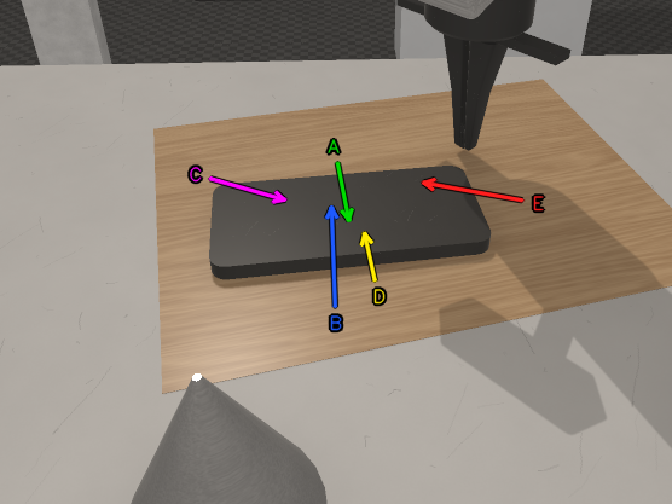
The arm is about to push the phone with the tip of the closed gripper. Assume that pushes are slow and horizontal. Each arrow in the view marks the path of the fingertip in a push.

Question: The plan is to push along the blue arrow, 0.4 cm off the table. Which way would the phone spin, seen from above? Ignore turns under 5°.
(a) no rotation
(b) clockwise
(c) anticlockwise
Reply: b
